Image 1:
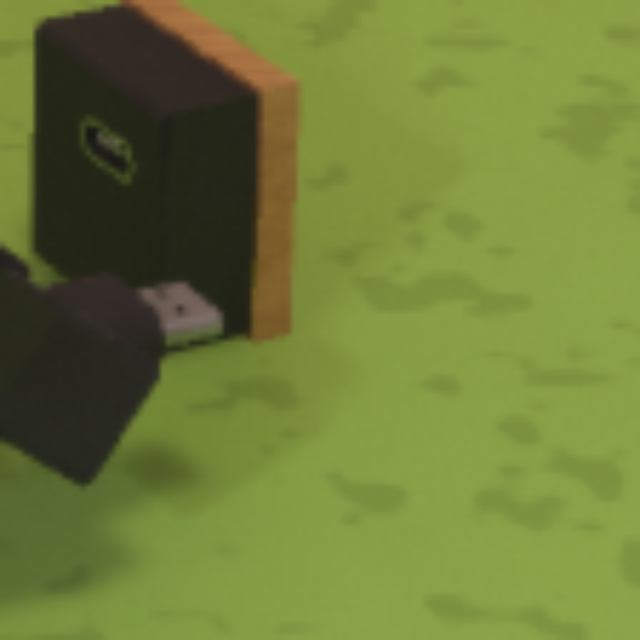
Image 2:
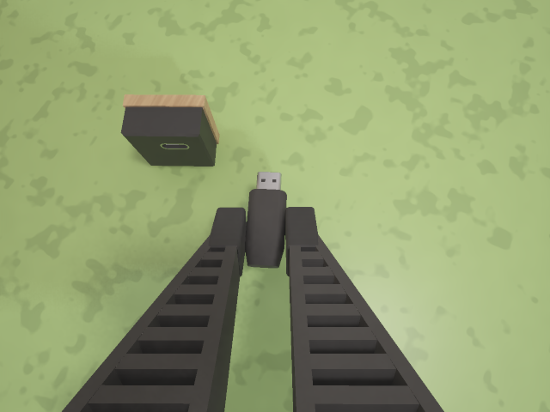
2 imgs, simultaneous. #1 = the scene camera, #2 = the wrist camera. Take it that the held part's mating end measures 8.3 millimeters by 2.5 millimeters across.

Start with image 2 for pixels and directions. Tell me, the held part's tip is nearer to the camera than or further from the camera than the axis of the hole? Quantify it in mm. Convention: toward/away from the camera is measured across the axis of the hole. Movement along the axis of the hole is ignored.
Nearer, 7 mm

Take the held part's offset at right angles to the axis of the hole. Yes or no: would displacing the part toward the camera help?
No

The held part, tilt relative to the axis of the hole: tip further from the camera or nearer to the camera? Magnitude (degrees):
Further, 2 degrees

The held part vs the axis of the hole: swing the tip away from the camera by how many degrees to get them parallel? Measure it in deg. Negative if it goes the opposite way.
-2

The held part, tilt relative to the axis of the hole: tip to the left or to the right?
Right

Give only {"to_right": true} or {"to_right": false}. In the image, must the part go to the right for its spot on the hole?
{"to_right": false}

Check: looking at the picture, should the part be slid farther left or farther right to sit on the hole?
Farther left
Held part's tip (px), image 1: [201, 308]
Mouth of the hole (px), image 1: [107, 149]
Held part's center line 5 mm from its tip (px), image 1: [153, 317]
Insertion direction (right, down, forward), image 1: [0.83, -0.13, 0.54]
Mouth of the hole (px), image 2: [174, 146]
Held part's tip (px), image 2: [269, 173]
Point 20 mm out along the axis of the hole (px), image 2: [168, 200]
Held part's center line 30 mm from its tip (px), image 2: [263, 261]
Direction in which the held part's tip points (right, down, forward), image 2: [0.06, -0.94, 0.33]
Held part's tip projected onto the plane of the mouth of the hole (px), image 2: [270, 148]
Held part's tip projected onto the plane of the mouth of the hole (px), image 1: [289, 286]
